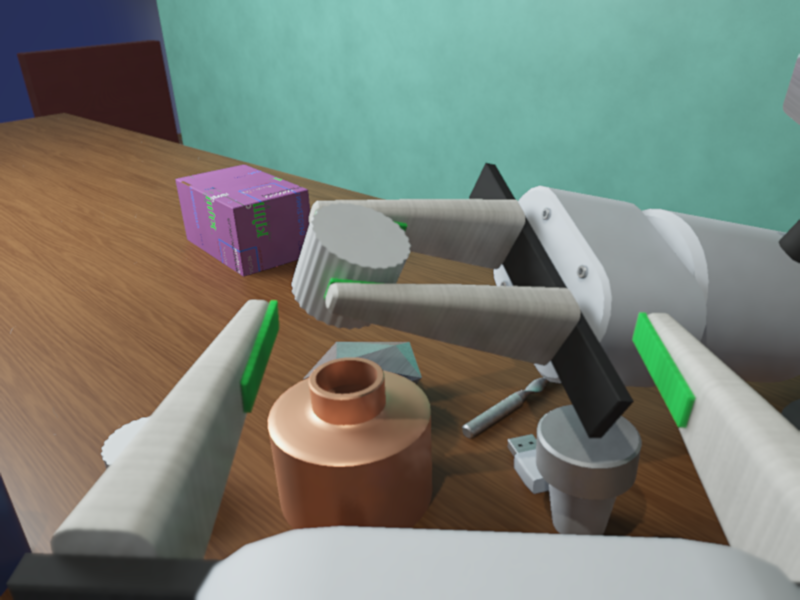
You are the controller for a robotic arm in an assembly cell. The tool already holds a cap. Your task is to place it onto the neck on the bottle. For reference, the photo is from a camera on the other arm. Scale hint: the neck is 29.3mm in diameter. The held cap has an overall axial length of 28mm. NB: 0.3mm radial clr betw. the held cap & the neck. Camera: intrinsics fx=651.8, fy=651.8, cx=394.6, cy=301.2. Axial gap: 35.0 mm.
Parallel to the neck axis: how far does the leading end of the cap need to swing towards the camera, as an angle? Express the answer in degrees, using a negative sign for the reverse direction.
17

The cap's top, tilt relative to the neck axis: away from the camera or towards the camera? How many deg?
17 deg towards

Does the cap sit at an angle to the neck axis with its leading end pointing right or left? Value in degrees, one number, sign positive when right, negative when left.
-19

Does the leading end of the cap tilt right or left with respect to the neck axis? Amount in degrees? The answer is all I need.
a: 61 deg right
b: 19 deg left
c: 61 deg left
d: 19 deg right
b

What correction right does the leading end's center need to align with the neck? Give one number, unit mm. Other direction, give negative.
0
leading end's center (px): [339, 294]
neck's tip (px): [346, 376]
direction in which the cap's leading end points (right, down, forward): [-0.32, 0.72, 0.62]
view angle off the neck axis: 57 deg
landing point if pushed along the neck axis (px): [346, 376]
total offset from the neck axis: 0 mm
